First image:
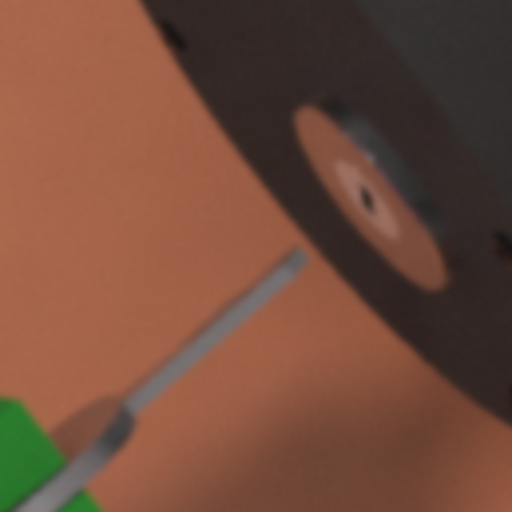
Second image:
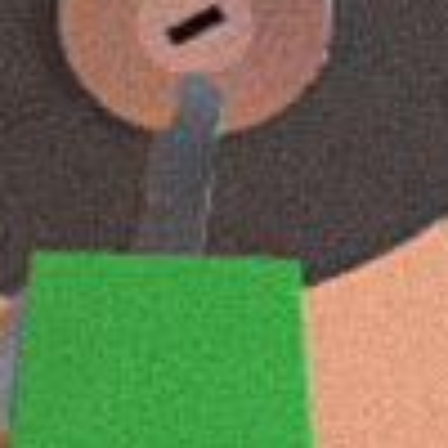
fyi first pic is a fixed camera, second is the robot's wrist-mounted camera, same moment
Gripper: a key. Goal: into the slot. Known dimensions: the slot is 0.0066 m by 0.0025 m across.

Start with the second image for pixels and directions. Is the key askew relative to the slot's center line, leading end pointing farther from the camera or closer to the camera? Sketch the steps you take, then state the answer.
If it were straight, the key would be seen about 33° from end-on
It's seen about 36° from end-on
Its back end leans 36 - 33 = 3° farther from the camera, so its leading end points closer to the camera
Answer: Closer

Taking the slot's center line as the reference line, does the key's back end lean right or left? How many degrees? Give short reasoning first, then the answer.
Leading end at [194, 79]
20 mm back along its center line: [172, 207]
If it were straight, that would be at [193, 199]
The difference has a component of 21.1 px left
At about 11.05 px/mm, that's 21.1 / 11.05 = 1.9 mm
Its back end leans asin(1.9 / 20) = 5° that way, so its leading end points right
Answer: Left, 5 deg

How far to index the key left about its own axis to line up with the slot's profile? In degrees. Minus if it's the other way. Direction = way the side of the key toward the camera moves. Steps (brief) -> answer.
Across its leading end, its midline runs from [185, 79] to [203, 80]
Matched to the slot, that would run from [186, 83] to [202, 76]
So it's rolled about 33° right
Answer: 33
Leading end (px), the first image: [302, 252]
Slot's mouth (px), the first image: [367, 200]
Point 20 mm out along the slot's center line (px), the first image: [243, 300]
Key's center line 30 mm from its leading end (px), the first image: [117, 413]
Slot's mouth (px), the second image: [195, 25]
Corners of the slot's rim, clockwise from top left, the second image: [161, 30], [216, 2], [228, 20], [174, 48]
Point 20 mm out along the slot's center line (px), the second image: [193, 133]
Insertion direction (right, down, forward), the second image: [0.00, -0.51, 0.86]
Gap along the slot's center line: 10.5 mm
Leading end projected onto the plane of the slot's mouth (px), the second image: [195, 25]
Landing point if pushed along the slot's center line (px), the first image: [367, 200]
